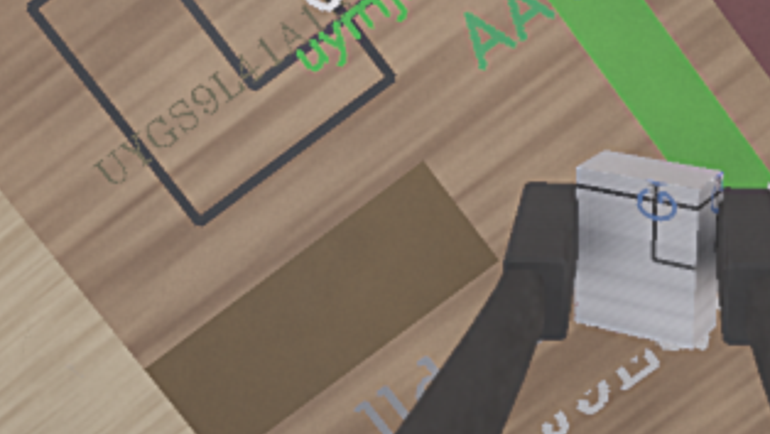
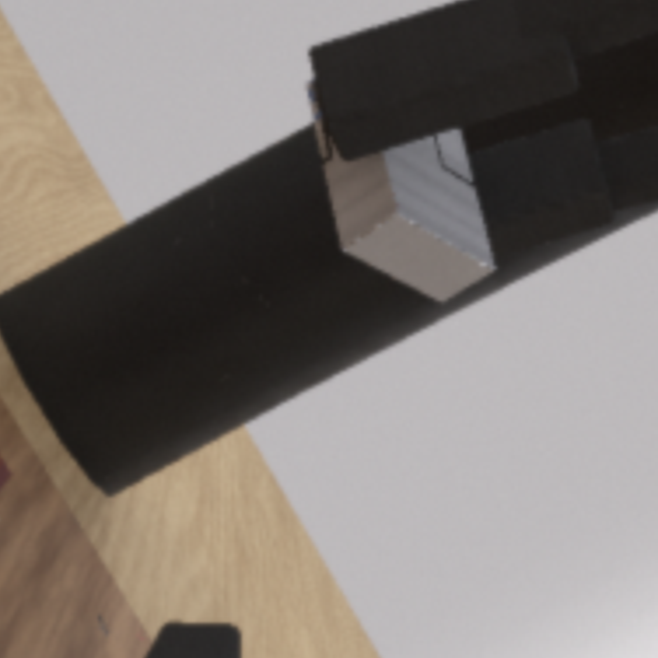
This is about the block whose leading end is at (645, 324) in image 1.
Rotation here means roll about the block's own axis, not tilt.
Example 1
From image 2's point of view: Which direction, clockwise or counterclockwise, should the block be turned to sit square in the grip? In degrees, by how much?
clockwise, 25°
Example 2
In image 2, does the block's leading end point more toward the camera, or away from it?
toward
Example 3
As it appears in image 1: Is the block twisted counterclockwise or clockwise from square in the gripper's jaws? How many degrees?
clockwise, 25°
